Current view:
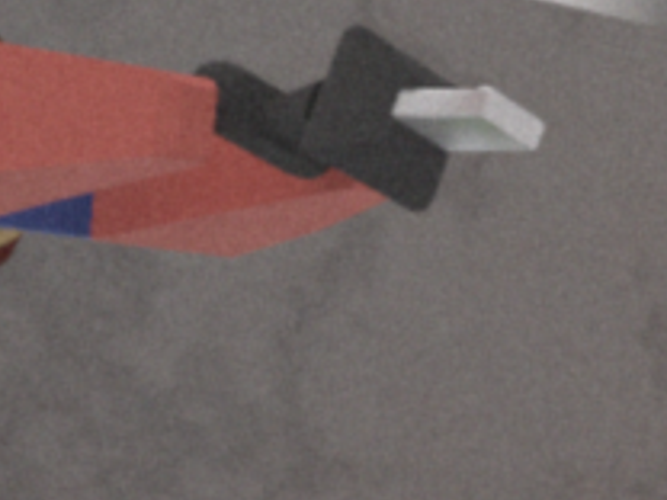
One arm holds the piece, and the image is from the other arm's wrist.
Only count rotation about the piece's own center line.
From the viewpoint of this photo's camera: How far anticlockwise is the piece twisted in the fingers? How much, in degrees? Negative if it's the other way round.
-17

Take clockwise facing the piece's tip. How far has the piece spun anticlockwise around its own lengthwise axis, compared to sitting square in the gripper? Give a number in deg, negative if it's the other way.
-17

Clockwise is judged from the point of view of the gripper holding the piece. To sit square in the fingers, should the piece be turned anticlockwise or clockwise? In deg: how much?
clockwise, 17°
